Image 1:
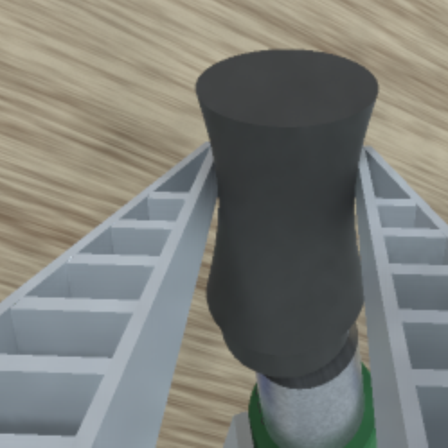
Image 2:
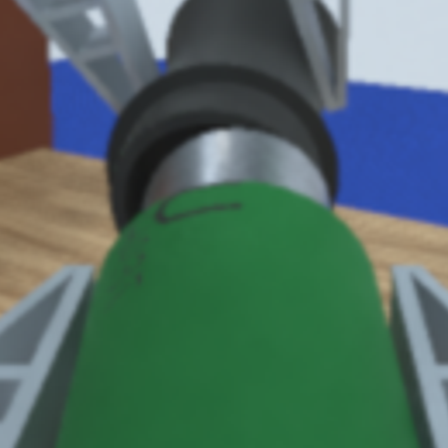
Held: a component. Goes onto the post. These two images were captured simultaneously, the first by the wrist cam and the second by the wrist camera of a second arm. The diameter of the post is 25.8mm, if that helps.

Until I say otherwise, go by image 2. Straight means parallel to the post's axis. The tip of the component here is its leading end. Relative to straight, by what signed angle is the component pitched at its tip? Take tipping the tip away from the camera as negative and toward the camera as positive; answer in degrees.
-1.9°

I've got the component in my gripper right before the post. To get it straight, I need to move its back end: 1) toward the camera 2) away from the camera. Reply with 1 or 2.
2

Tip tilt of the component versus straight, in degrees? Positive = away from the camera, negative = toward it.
+1.9°

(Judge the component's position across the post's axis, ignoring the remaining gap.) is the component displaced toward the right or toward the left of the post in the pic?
toward the left

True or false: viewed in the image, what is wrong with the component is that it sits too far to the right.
False

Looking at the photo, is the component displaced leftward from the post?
Yes

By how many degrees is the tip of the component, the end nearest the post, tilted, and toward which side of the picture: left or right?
6.6° to the left

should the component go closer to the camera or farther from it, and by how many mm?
closer to the camera, 1.8 mm

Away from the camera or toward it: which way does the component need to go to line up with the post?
toward
